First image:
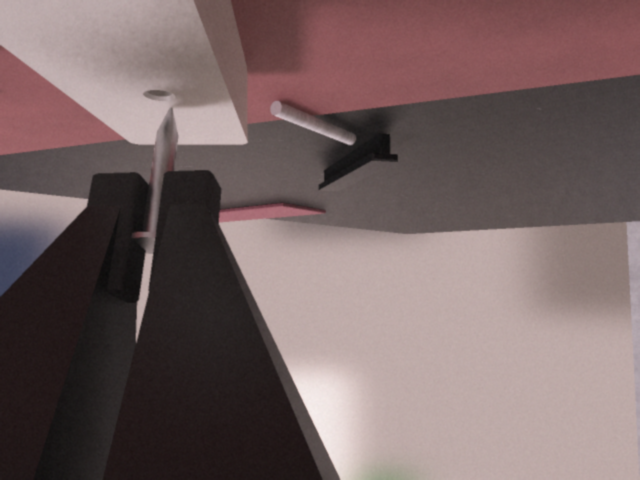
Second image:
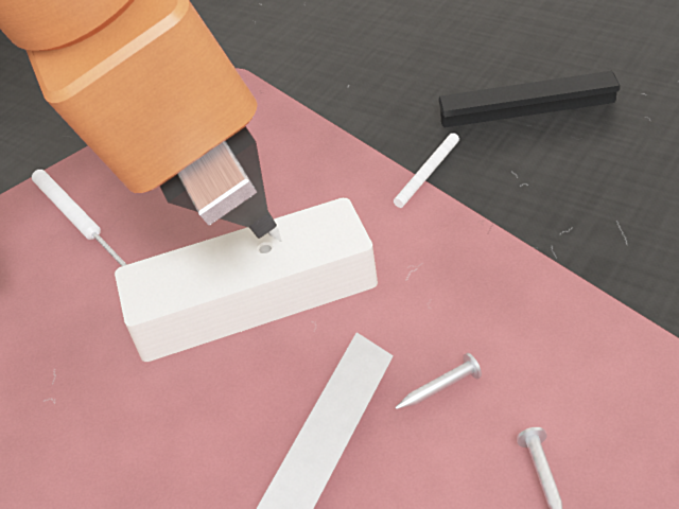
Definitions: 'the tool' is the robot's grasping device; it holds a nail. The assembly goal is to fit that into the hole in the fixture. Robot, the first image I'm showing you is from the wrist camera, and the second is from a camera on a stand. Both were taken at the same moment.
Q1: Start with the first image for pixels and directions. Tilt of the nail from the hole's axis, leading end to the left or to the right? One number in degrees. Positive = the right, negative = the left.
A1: 6
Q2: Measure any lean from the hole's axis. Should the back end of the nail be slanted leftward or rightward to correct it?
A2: It should be slanted rightward.
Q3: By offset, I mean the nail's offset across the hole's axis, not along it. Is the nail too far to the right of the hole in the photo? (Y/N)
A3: Y
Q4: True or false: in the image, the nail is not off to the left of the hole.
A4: True
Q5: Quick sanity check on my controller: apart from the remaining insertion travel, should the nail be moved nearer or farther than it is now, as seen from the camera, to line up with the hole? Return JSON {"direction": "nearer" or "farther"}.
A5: {"direction": "nearer"}
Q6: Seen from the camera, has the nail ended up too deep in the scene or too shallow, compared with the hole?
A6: Too deep
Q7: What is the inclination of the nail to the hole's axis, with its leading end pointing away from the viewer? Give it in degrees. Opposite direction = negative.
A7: 17
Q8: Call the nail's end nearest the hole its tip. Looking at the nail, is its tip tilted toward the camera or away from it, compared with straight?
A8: away
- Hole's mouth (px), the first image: (159, 95)
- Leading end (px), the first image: (171, 108)
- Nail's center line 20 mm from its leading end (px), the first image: (159, 194)
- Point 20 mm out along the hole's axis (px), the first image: (158, 197)
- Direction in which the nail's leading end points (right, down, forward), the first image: [0.00, -0.93, 0.36]
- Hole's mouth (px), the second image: (264, 247)
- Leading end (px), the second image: (281, 241)
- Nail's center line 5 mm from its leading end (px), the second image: (275, 233)
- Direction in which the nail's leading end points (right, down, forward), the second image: [0.39, 0.56, 0.73]
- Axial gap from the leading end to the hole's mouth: 0 mm
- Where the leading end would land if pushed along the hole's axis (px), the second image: (281, 241)
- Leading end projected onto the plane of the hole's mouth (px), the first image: (171, 107)
